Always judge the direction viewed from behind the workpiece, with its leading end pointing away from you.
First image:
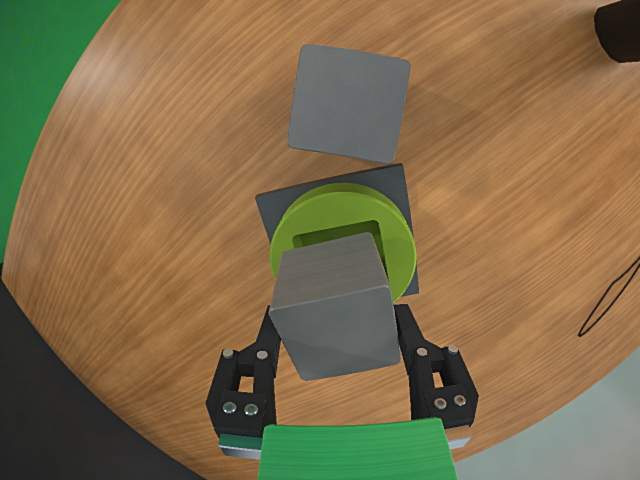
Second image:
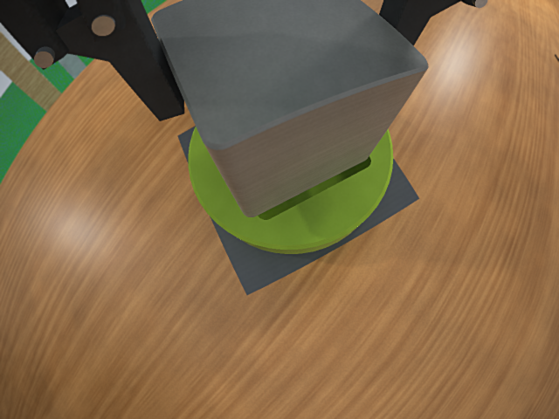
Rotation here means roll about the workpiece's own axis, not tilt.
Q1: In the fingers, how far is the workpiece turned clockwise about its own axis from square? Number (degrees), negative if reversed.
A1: -15
